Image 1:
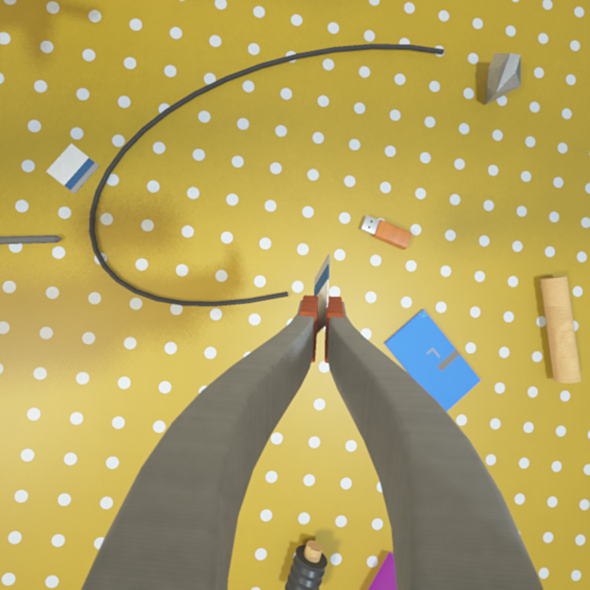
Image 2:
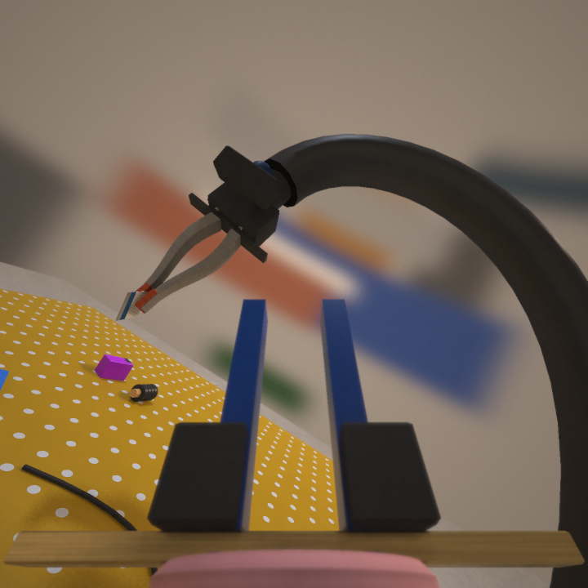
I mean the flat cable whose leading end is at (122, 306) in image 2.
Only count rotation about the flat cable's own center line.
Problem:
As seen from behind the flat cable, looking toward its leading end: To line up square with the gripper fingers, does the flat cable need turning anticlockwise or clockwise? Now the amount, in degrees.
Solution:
anticlockwise, 10.6°
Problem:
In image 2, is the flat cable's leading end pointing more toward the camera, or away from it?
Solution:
toward
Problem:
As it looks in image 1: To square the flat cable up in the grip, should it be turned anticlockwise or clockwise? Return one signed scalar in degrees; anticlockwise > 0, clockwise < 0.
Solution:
10.6
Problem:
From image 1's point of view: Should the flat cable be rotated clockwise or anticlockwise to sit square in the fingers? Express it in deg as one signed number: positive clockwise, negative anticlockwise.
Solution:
-10.6
